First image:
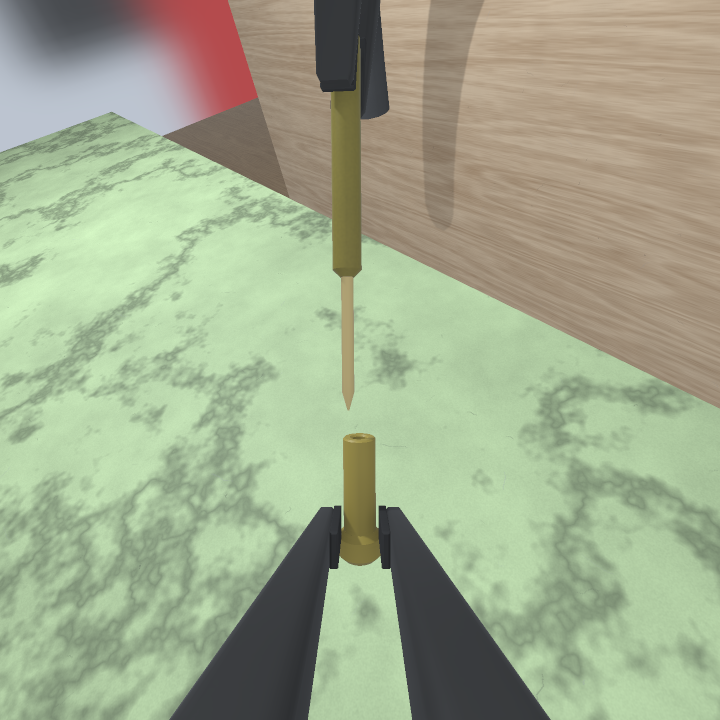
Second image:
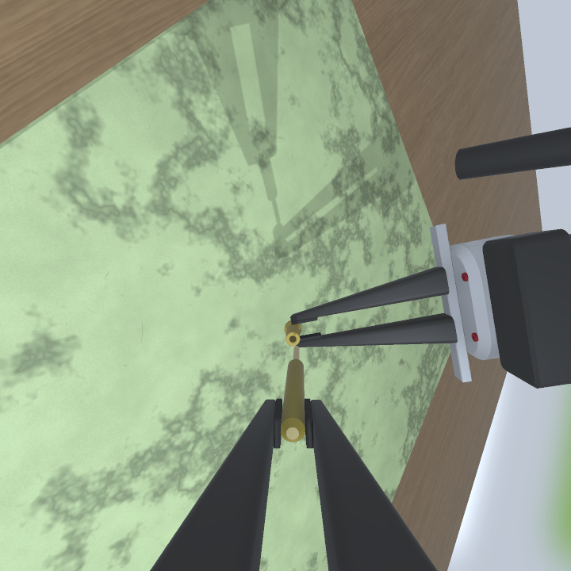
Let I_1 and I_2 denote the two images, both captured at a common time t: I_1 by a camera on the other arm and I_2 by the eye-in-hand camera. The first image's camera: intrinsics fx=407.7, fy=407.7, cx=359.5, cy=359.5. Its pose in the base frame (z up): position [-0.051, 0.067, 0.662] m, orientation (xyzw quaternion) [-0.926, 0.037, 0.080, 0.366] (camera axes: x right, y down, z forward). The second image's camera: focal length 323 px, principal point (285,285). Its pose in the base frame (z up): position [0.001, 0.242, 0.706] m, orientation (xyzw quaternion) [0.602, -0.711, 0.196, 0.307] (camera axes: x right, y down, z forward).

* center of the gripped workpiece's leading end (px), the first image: (348,410)
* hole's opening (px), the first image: (359,436)
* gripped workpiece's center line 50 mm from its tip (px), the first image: (346,206)
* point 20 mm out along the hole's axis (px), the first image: (358,358)
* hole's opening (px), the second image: (292,339)
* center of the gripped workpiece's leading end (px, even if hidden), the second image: (296,346)
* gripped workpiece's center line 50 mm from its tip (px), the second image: (295,379)
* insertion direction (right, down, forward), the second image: [0.02, -0.07, 1.00]
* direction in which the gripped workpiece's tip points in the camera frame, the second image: [0.05, -0.08, 1.00]
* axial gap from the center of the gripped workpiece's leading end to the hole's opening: 7.1 mm
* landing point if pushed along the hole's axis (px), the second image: (296,343)
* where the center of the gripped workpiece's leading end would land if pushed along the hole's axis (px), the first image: (348,438)

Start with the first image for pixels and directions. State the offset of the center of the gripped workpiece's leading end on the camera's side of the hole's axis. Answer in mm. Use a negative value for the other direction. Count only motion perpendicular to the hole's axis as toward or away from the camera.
1.6

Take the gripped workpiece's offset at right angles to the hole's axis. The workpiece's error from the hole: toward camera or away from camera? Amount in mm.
Toward camera, 1.6 mm.

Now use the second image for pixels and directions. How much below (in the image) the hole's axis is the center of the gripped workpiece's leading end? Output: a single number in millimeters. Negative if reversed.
2.3

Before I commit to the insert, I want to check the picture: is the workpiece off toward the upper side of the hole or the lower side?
It's off toward the lower side in the picture.
